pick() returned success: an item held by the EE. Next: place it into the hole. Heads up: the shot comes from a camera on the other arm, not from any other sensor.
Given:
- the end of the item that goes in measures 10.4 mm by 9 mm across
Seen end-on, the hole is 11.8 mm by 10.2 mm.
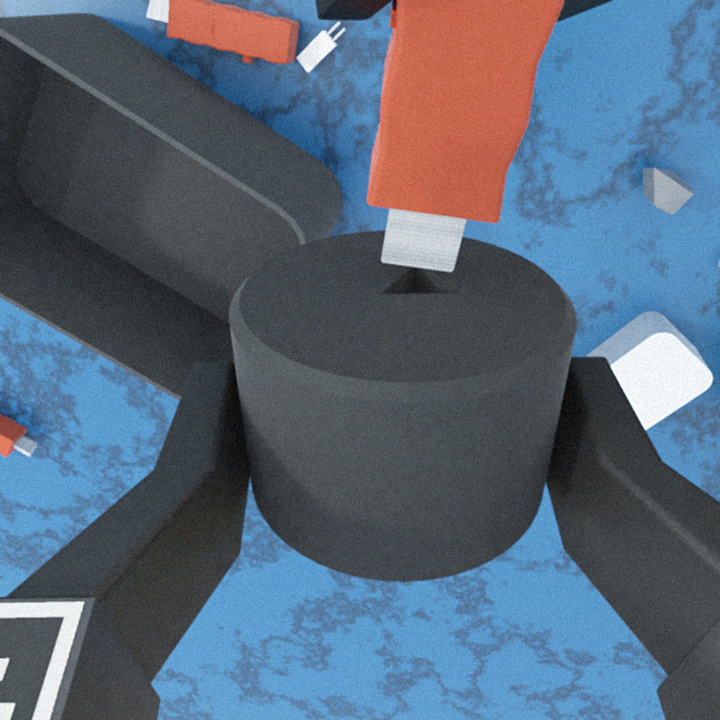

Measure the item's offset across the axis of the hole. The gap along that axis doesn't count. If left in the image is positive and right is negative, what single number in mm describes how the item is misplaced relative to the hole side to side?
+1 mm
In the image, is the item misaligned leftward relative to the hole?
Yes
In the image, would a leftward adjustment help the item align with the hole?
No
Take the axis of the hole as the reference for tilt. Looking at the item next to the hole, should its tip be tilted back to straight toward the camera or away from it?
Its tip should be tilted back toward the camera.
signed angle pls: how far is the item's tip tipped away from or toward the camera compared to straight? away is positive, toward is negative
+7°
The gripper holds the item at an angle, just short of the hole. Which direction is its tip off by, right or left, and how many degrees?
Left, 8 degrees
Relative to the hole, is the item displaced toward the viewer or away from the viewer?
Away from the viewer
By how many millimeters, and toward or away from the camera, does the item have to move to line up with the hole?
2 mm toward the camera.
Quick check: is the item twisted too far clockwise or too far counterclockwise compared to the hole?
clockwise
